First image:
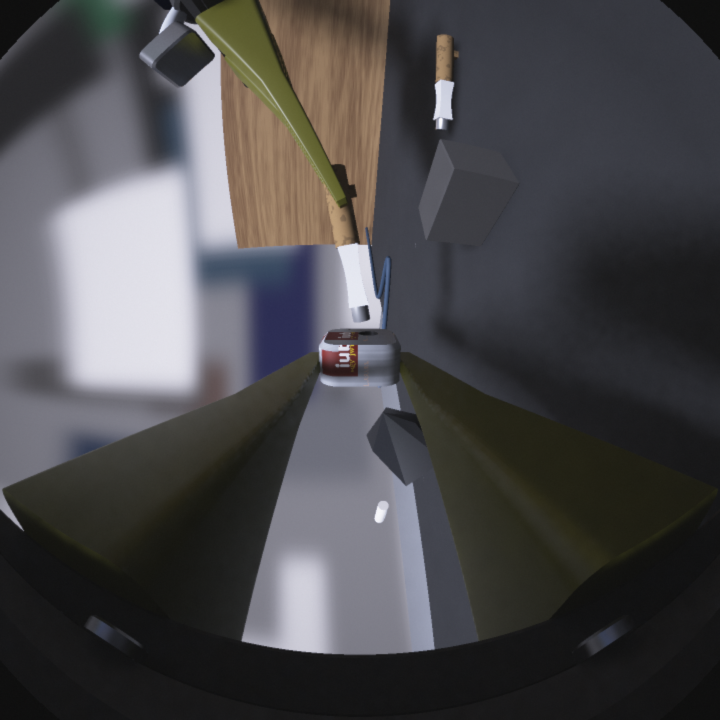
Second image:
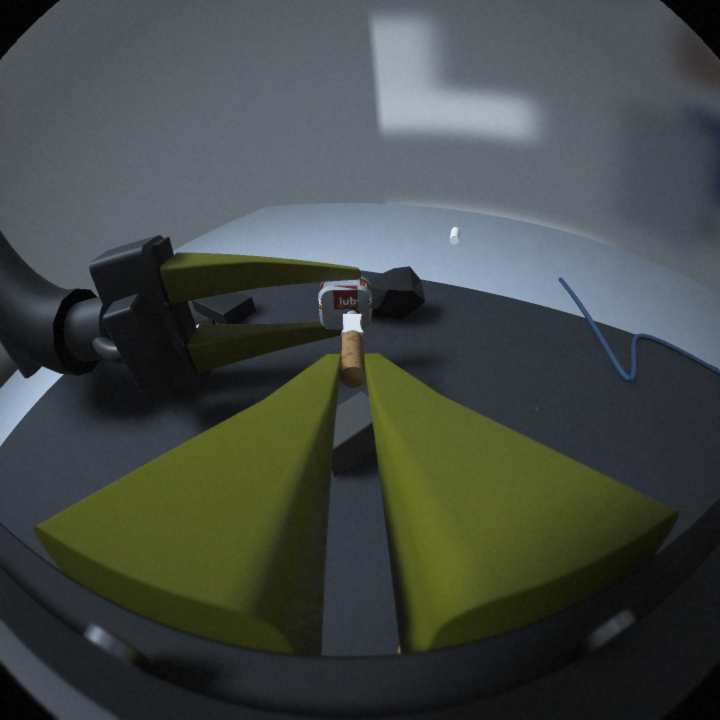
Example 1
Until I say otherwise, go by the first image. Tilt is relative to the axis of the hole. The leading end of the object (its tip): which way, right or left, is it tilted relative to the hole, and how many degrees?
Right, 10°
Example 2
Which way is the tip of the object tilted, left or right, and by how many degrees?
Right, 10 degrees
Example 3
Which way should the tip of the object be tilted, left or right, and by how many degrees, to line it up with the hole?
Left, 10 degrees
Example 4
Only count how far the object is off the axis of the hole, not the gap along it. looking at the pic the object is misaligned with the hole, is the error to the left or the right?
to the left
